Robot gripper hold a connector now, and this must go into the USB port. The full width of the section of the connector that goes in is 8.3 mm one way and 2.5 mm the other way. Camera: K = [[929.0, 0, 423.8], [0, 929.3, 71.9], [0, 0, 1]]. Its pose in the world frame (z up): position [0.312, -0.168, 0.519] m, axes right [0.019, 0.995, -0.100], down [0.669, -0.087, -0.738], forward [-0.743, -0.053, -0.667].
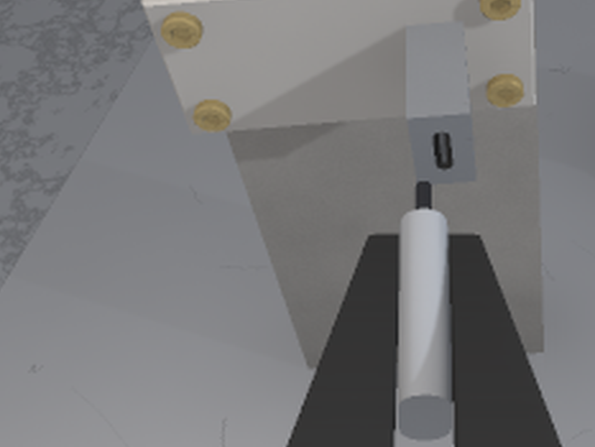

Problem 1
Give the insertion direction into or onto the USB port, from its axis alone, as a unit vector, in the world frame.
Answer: [-1.00, 0.00, 0.00]
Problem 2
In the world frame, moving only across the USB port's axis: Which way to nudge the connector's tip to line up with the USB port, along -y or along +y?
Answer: +y
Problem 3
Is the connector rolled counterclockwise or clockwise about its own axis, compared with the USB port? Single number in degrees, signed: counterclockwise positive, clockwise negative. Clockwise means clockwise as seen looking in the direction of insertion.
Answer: -6
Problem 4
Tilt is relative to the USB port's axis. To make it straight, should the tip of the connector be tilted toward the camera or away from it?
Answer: The tip should be tilted 2° toward the camera.
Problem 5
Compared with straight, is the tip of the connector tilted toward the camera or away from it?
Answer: The tip is tilted 2° away from the camera.
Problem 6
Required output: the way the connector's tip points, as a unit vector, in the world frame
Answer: [-1.00, 0.01, -0.03]
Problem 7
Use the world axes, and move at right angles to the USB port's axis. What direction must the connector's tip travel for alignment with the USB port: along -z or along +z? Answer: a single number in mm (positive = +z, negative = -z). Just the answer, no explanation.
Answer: 7.8
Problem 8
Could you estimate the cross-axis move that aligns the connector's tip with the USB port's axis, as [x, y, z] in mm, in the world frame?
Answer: [0.0, 3.8, 7.8]
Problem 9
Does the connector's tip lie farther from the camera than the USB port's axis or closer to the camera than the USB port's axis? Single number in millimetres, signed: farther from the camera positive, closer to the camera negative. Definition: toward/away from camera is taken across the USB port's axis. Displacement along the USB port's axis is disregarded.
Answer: 8.0
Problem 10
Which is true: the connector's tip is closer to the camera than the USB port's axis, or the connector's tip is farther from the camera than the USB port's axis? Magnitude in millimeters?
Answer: farther, 8.0 mm
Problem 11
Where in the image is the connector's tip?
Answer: (423, 197)
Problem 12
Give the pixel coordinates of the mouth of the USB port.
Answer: (442, 151)
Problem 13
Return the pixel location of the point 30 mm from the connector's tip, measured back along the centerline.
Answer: (424, 365)
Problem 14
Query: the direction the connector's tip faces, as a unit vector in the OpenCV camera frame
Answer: [-0.01, -0.65, 0.76]
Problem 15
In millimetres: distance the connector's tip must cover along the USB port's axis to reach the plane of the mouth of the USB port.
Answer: 2.4 mm
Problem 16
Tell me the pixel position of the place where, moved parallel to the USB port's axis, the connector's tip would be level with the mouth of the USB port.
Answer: (423, 186)
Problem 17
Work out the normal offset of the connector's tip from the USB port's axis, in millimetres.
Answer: 8.7 mm
